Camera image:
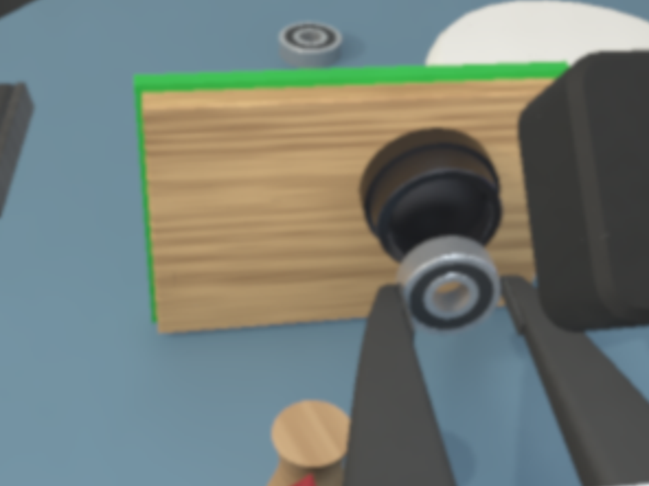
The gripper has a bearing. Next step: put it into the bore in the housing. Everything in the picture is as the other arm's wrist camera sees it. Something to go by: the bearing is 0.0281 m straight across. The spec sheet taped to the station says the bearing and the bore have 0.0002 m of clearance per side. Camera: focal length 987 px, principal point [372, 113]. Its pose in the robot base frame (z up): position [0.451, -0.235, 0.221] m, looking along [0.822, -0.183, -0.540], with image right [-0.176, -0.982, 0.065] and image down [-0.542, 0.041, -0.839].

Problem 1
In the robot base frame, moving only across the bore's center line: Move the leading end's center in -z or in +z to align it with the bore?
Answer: +z

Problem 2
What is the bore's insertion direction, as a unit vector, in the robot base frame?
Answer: [1.00, 0.00, 0.00]

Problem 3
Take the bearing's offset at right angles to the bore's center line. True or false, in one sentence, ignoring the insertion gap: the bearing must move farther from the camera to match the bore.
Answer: False, it must not move farther from the camera.

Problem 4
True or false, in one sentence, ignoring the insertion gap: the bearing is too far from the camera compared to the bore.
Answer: True, it is too far from the camera.

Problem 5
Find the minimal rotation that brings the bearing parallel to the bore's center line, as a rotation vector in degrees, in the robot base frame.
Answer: [0, -4, 2]

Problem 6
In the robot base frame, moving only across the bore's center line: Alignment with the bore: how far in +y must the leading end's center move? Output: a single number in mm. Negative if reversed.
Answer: +3
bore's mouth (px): [440, 222]
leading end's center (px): [445, 277]
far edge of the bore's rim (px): [453, 258]
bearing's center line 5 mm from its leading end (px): [448, 288]
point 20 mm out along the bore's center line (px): [458, 272]
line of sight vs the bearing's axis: 41°
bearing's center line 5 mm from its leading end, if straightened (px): [449, 289]
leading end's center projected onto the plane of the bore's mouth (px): [444, 274]
